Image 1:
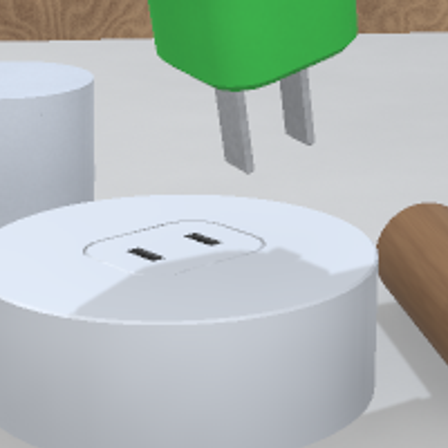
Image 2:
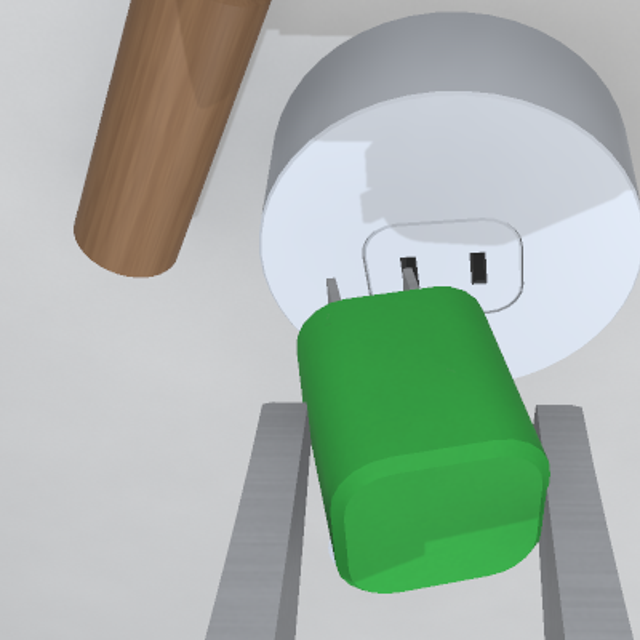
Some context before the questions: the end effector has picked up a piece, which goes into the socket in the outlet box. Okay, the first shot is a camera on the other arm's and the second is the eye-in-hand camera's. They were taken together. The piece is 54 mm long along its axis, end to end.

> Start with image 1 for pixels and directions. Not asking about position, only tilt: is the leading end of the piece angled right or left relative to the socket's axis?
right
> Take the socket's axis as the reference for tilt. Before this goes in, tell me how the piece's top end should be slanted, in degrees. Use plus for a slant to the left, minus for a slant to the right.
-6.6°
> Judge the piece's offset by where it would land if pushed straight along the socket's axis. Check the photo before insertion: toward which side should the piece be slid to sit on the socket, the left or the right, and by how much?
The left, 16.6 mm
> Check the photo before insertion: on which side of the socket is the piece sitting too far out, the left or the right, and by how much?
The right, 16.6 mm
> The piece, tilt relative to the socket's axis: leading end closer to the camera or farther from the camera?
farther
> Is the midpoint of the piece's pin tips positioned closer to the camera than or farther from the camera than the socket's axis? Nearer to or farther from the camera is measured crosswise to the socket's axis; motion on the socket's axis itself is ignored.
closer
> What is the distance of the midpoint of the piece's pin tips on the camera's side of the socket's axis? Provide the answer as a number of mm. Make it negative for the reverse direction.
1.8
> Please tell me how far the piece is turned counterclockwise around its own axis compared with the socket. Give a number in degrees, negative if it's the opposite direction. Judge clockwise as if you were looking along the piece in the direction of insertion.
-5.6
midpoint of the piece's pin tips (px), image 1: (270, 153)
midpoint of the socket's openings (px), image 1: (174, 246)
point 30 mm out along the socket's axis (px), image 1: (168, 68)
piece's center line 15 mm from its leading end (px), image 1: (260, 68)
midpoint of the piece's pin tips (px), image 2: (369, 287)
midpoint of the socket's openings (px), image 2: (444, 270)
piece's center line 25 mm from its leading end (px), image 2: (399, 384)
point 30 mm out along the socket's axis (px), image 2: (445, 393)
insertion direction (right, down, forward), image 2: [0.00, -0.78, 0.63]
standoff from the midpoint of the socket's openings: 16.3 mm
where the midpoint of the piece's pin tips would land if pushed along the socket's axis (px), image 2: (373, 223)
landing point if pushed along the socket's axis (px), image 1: (271, 248)
